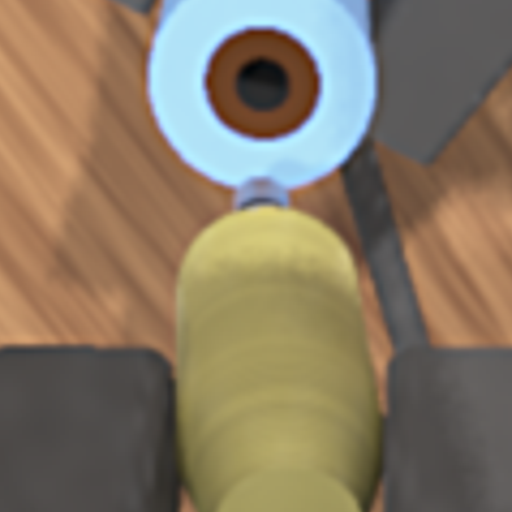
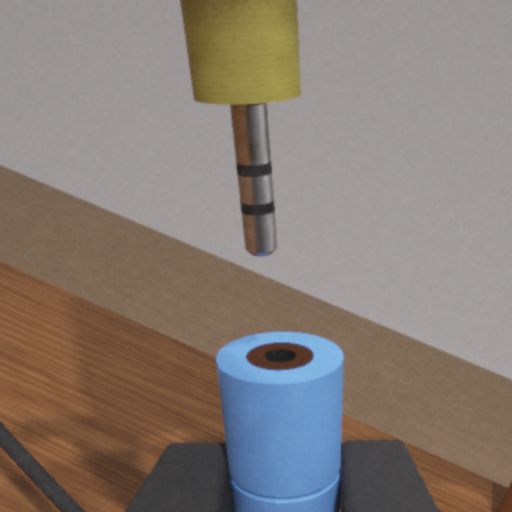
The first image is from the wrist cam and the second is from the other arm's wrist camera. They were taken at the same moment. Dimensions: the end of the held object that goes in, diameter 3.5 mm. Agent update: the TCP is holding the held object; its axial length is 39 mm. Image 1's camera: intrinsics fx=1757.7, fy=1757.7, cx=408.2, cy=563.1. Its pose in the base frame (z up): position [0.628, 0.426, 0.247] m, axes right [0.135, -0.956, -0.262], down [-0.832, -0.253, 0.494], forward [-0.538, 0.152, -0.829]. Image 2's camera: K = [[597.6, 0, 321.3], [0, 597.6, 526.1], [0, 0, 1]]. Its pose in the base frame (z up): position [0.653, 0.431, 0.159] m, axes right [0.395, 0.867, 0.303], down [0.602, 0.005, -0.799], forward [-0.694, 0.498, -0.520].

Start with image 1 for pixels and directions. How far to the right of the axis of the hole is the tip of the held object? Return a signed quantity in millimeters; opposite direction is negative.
0
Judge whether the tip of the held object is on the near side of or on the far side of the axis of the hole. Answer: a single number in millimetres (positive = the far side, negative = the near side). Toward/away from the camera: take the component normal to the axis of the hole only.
4
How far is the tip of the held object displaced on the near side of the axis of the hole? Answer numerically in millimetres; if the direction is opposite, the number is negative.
-4
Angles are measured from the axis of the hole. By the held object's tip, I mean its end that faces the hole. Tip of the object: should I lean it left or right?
Right.
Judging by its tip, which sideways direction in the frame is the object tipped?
Left
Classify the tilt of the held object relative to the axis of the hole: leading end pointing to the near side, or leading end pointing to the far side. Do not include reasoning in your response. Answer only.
far side
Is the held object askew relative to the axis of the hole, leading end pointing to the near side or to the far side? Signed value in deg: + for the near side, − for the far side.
-2
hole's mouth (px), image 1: [262, 84]
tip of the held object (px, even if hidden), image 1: [260, 199]
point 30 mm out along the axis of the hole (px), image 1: [251, 284]
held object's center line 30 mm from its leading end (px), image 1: [279, 430]
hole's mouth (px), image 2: [280, 355]
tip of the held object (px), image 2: [261, 252]
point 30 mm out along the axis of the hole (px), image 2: [265, 18]
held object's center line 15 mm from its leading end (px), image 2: [246, 83]
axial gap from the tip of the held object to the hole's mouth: 10 mm
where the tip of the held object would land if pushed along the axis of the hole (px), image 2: [267, 345]
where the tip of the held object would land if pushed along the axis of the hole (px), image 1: [263, 136]
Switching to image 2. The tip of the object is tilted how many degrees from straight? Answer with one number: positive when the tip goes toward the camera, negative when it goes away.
-3°
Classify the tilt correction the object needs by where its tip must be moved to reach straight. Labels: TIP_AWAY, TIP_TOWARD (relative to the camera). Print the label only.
TIP_TOWARD
